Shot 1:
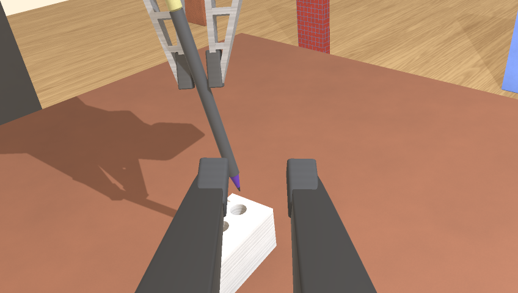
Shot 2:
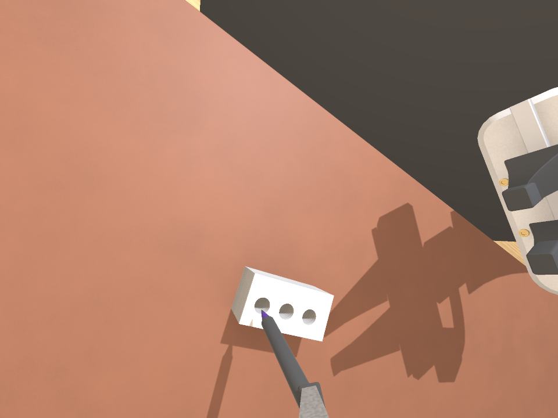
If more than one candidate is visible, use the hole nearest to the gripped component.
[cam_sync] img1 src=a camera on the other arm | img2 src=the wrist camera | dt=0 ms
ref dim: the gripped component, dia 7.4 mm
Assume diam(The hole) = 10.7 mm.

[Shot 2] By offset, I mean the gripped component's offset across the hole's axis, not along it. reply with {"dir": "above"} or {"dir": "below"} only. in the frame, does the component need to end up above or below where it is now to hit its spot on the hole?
{"dir": "below"}
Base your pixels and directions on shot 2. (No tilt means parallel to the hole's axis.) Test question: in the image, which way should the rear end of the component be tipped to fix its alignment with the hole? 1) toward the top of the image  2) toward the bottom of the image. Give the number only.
1
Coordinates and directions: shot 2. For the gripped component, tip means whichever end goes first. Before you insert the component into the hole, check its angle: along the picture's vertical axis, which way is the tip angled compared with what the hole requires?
Up
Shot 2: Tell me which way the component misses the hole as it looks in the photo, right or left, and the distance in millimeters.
Left, 3.8 millimeters
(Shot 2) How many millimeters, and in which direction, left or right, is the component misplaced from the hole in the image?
3.8 mm, left
